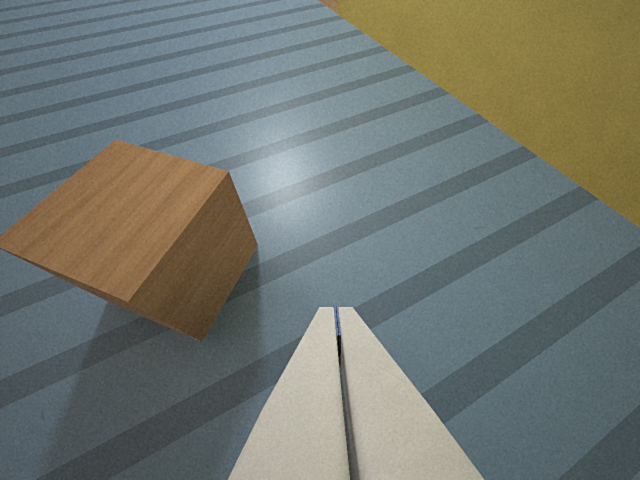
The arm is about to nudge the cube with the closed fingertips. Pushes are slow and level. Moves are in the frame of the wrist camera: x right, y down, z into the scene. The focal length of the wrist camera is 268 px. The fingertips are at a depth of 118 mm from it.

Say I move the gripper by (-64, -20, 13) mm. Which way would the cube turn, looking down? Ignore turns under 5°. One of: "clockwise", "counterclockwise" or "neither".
neither

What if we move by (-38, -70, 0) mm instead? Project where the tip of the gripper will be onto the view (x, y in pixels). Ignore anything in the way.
(250, 159)
